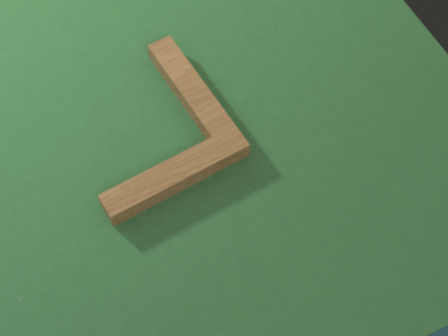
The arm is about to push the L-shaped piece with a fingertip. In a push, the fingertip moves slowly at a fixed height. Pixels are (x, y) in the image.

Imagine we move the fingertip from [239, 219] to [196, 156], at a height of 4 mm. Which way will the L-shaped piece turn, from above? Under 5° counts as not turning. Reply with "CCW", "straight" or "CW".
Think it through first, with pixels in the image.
In the image, it goes mostly up.
The center of mass is at [182, 133].
The push's line passes through the center of mass.
Pushing up, through the center of mass, slides it with almost no turn.
Answer: straight
